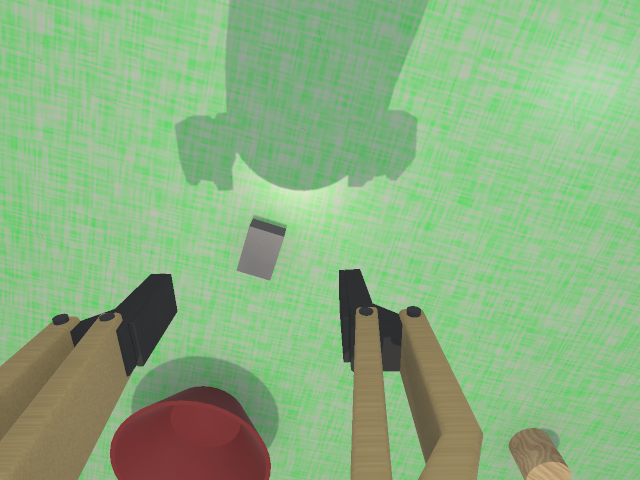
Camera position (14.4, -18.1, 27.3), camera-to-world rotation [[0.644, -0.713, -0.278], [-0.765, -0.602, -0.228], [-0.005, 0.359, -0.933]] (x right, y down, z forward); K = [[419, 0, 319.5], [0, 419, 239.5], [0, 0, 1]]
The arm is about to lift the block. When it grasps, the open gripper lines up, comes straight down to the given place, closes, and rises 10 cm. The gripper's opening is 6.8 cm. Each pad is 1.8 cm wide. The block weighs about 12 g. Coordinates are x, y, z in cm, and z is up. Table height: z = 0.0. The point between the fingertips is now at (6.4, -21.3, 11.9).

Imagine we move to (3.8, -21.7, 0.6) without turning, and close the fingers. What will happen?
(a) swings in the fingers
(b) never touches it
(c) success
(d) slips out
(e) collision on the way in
c
